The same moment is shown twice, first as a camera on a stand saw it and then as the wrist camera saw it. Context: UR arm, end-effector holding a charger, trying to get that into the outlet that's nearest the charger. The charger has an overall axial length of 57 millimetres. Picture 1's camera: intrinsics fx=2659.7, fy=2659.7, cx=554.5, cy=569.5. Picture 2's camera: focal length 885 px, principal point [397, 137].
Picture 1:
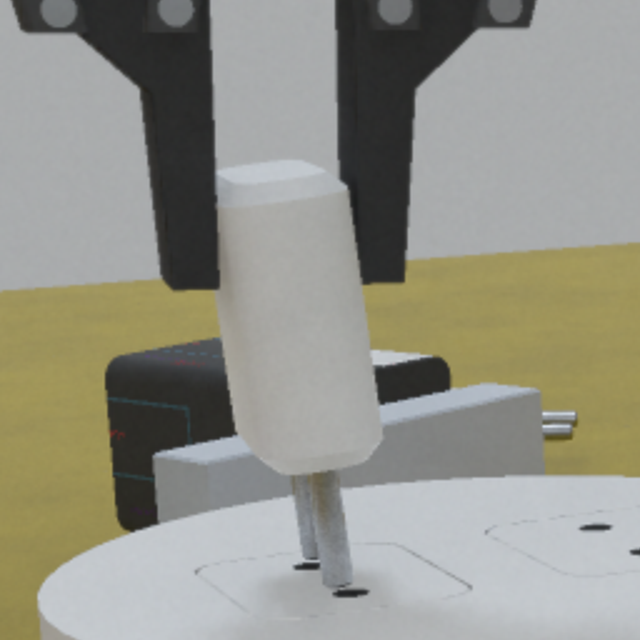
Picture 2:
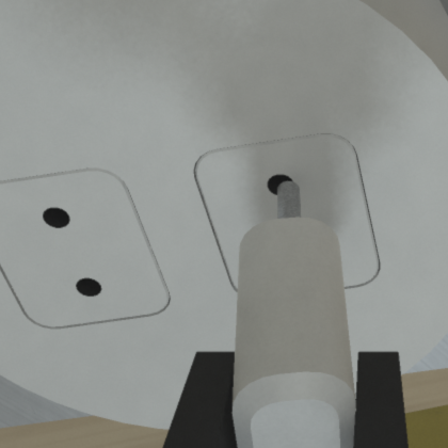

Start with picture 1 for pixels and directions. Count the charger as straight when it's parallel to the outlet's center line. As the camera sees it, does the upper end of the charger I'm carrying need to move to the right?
Yes
